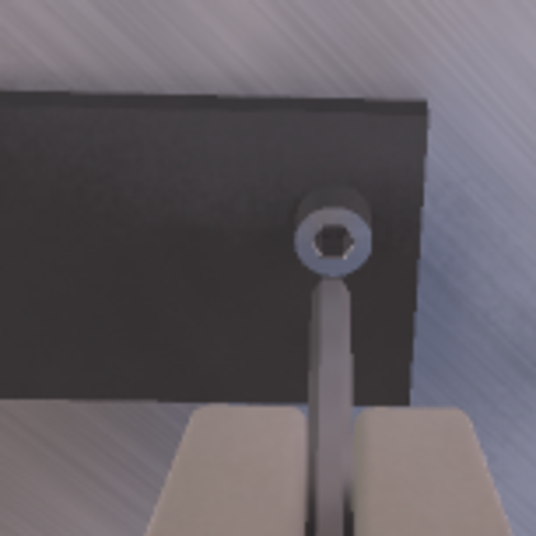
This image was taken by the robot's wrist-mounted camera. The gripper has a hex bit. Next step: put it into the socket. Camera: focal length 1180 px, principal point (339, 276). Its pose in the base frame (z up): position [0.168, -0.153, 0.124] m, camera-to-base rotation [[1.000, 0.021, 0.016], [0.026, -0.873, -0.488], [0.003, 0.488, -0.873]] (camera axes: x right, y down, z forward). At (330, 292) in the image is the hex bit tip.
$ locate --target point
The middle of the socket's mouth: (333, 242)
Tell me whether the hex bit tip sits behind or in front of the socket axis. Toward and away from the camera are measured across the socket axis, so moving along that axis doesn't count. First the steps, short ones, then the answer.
Leading end at (330, 292), socket at (333, 242)
Gap along the axis ≈ 5.0 mm
Pushed straight in, it lands at (331, 265)
Its miss has a component of 23.2 px away from the viewer
Scale that way ≈ 9.42 px/mm
Offset = 23.2 / 9.42 = 2.5 mm
So: Behind
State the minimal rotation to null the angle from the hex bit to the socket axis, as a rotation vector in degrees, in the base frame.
[0, 0, 0]
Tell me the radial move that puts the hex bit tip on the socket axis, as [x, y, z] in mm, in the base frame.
[0.2, 2.5, 0.0]
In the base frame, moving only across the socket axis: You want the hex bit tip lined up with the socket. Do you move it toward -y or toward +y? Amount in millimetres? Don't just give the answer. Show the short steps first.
Move to the right ≈ 0.2 mm, along [1.00, 0.02, 0.00]
Move away from the viewer ≈ -2.5 mm, along [0.02, -1.00, 0.00]
y: 0.2 × 0.02 + -2.5 × -1.0 = 2.5 mm
So: 2.5 mm +y
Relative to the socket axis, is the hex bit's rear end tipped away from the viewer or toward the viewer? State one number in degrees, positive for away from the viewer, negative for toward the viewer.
0
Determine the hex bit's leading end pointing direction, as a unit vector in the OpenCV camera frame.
[0.00, -0.49, 0.87]
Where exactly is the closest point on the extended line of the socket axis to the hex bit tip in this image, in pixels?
(333, 268)
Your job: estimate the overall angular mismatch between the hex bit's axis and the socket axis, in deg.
0
